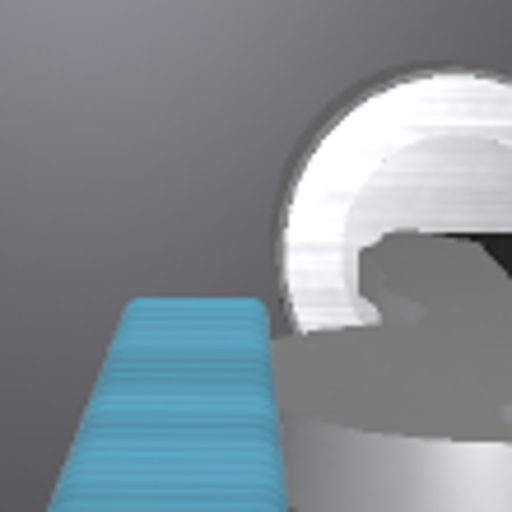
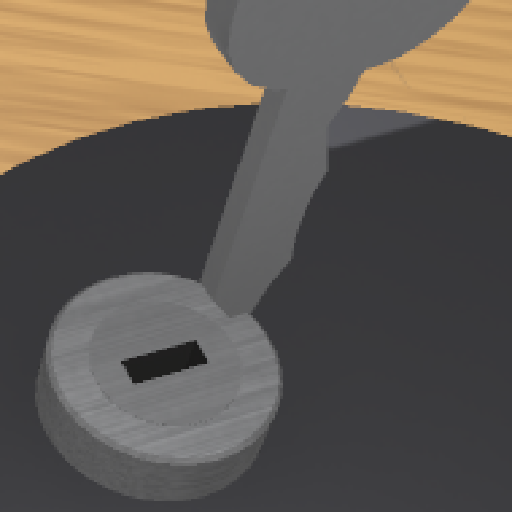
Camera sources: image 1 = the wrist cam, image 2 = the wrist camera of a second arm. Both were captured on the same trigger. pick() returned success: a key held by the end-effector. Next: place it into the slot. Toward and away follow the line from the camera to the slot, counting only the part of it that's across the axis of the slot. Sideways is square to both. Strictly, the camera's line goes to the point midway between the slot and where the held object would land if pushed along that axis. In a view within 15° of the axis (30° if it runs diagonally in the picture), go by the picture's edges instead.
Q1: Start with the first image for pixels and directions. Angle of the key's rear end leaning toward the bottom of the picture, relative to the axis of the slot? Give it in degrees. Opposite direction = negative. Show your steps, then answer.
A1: Tip at [404, 253]
30 mm back along its center line: [500, 387]
If it were straight, that would be at [501, 371]
The difference has a component of 15.4 px toward the bottom of the picture
At about 27.61 px/mm, that's 15.4 / 27.61 = 0.6 mm
Its rear end leans asin(0.6 / 30) = 1° that way, so its tip points toward the top of the picture
Answer: 1

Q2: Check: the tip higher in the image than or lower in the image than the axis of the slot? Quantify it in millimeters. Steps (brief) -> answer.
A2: Tip at [404, 253], slot at [459, 256]
Gap along the axis ≈ 7.4 mm
Pushed straight in, it lands at [387, 232]
Its miss has a component of 24.1 px toward the top of the picture
Scale that way ≈ 19.8 px/mm
Offset = 24.1 / 19.8 = 1.2 mm
Answer: 1.2 mm higher

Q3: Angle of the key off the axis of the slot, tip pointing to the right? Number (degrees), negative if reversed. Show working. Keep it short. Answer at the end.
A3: Tip at [404, 253]
30 mm back along its center line: [500, 387]
If it were straight, that would be at [501, 371]
The difference has a component of 0.9 px to the left
At about 26.02 px/mm, that's 0.9 / 26.02 = 0.0 mm
Its rear end leans asin(0.0 / 30) = 0° that way
Answer: 0
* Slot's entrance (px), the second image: [164, 362]
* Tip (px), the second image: [234, 305]
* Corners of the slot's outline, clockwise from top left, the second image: [120, 361], [195, 340], [209, 362], [133, 384]
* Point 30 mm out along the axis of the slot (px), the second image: [256, 102]
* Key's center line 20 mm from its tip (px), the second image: [300, 124]
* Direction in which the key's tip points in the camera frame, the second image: [-0.05, 0.61, 0.79]
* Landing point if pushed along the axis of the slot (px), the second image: [212, 361]

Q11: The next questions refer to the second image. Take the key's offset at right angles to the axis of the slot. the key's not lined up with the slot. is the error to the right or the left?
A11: to the right

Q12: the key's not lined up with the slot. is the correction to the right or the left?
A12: to the left

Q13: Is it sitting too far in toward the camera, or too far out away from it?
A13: Too far out away from it

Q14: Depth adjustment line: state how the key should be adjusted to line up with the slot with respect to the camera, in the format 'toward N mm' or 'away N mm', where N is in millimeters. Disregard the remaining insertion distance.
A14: toward 1.8 mm
